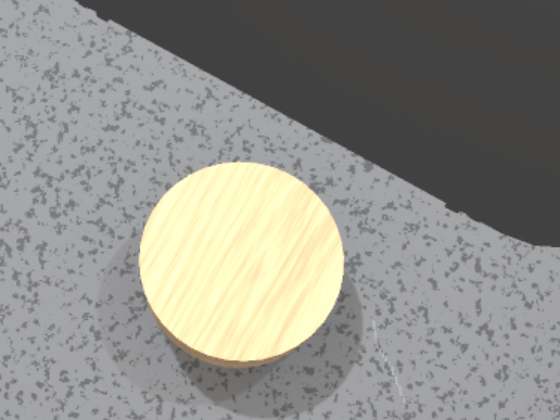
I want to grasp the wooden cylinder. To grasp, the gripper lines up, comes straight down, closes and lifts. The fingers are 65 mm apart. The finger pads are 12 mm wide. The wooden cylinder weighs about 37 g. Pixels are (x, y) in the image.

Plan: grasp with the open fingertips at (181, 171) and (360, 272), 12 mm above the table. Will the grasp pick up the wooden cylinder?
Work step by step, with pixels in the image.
Way in: clear.
The fingers overlap it by 8 mm from their tips.
Width at the pads: 56 mm
Once gripped, the pads press on it about 25° from head-on.
Weight: about 37 g
Center of mass: (239, 266), 17 mm horizontally from the middle of where it's gripped
The pads can hold that.
Answer: Yes
